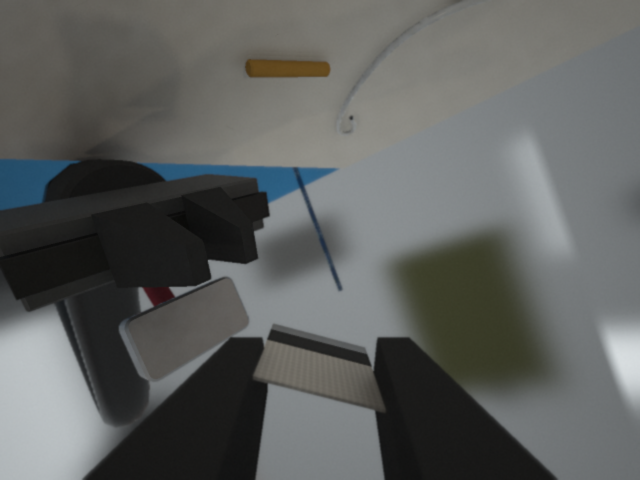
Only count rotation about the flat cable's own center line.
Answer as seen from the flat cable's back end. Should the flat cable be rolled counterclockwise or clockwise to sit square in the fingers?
counterclockwise

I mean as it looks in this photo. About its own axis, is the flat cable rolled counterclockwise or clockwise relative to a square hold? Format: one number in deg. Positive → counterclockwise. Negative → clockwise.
-15

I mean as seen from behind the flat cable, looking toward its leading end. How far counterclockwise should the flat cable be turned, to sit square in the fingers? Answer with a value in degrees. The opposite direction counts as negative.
15
